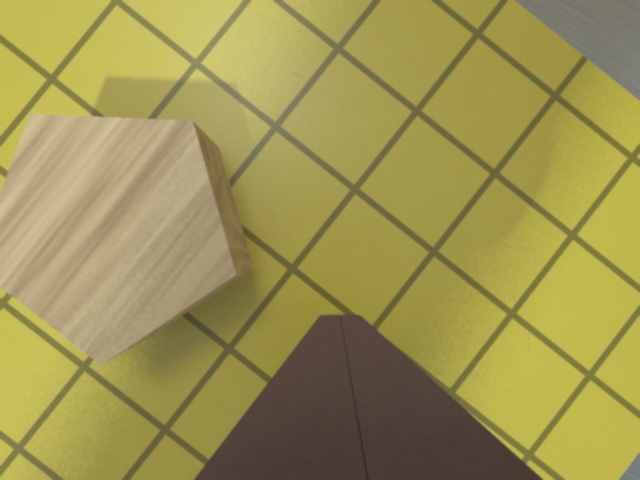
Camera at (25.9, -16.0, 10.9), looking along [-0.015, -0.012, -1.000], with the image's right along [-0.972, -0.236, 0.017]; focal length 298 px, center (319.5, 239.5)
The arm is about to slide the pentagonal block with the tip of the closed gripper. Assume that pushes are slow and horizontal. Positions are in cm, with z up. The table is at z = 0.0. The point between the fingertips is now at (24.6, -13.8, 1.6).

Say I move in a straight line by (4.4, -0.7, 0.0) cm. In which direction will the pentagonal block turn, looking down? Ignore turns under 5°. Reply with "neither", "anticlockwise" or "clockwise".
neither
